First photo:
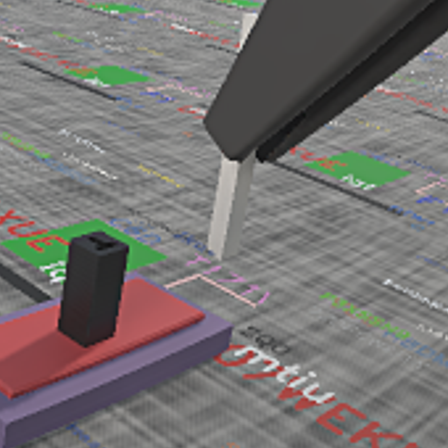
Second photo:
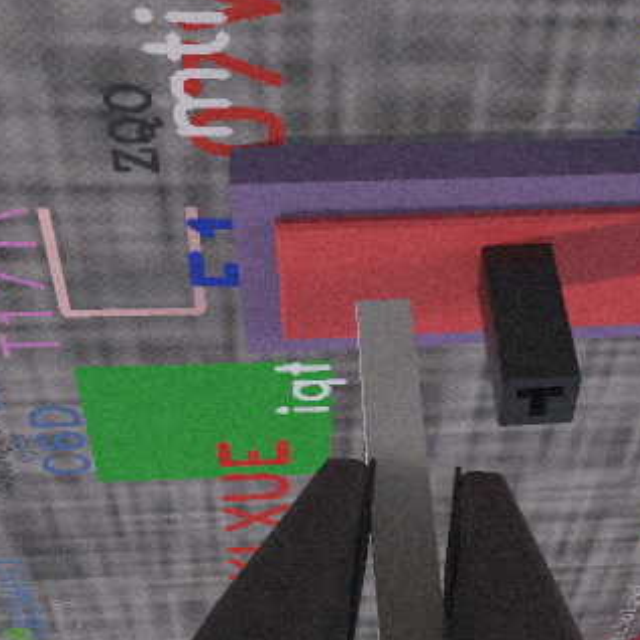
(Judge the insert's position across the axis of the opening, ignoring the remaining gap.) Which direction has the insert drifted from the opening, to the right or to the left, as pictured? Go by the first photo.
It has drifted to the right.
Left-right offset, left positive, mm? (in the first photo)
-32.0 mm
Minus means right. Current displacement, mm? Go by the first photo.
-32.0 mm
